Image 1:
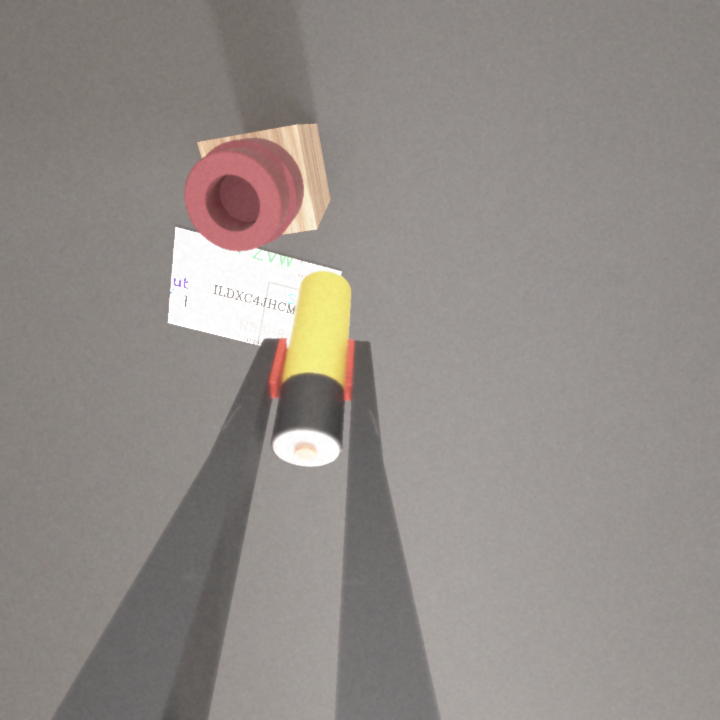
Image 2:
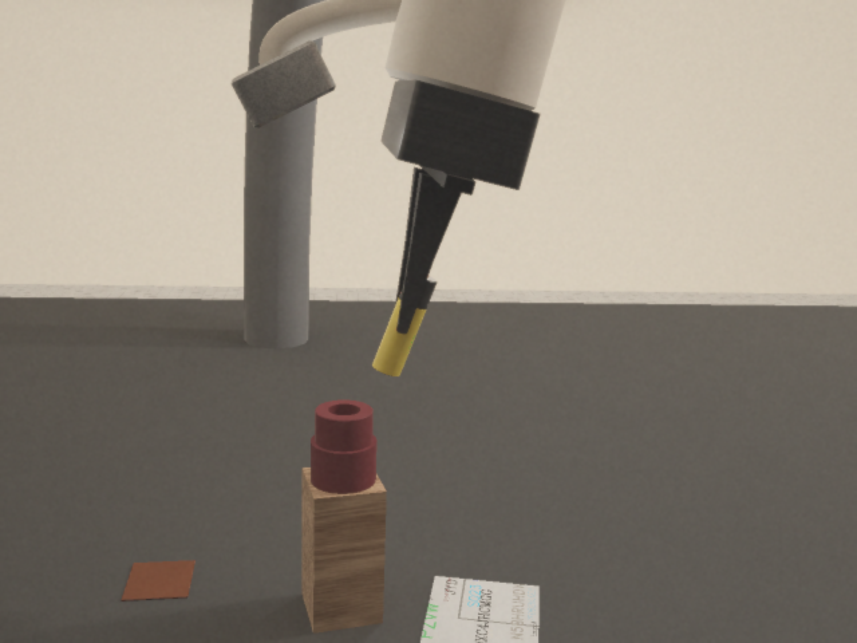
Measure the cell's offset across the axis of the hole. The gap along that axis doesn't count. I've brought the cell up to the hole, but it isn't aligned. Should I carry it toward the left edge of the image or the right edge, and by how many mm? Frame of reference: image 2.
The left edge, 19.2 mm
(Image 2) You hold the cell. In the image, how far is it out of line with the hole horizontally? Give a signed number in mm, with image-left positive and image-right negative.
-19.2 mm
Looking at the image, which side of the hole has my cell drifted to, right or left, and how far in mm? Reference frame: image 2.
Right, 19.2 mm
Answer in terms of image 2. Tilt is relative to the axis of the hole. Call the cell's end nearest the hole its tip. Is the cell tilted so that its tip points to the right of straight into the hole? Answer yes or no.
no
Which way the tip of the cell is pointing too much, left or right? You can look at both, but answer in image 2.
It points too much to the left.
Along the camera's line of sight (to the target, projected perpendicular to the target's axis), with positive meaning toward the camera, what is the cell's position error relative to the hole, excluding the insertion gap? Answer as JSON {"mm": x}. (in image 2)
{"mm": -26.8}
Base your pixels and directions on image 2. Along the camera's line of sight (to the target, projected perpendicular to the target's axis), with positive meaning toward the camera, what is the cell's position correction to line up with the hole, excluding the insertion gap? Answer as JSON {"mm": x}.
{"mm": 26.8}
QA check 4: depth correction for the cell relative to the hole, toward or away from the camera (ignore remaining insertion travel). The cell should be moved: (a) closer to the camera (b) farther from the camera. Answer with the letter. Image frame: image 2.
a
